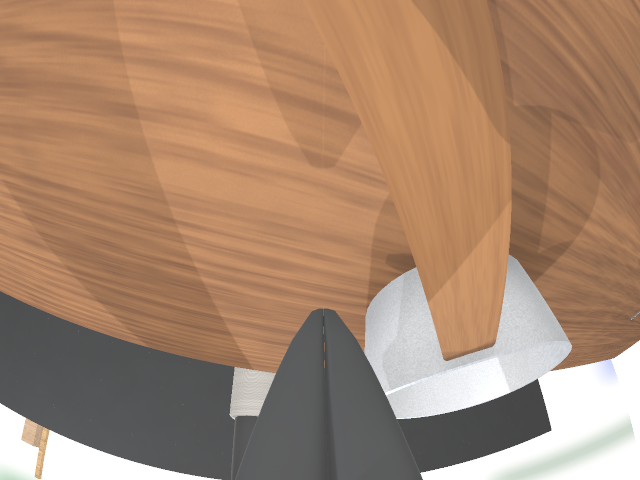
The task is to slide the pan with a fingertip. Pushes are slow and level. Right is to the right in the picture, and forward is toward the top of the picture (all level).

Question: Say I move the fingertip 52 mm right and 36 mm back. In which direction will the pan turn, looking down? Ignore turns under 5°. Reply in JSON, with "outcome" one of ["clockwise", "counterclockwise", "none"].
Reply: {"outcome": "none"}

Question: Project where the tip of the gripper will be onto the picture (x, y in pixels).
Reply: [425, 342]
